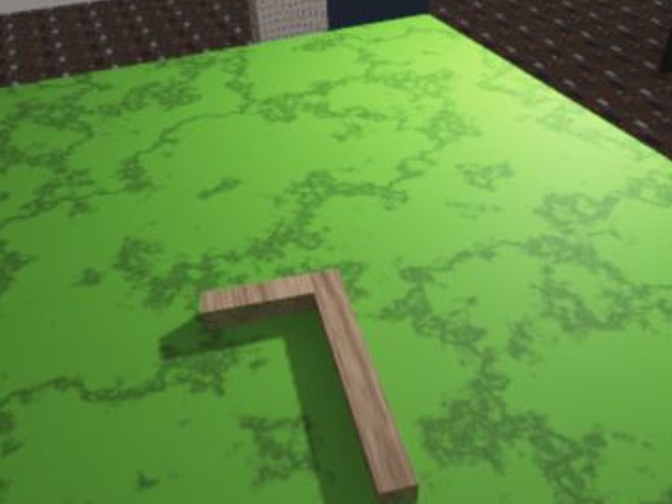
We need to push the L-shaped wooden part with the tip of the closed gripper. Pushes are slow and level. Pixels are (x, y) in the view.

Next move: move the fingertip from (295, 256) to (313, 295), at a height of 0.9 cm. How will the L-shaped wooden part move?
It slides along with almost no turn.
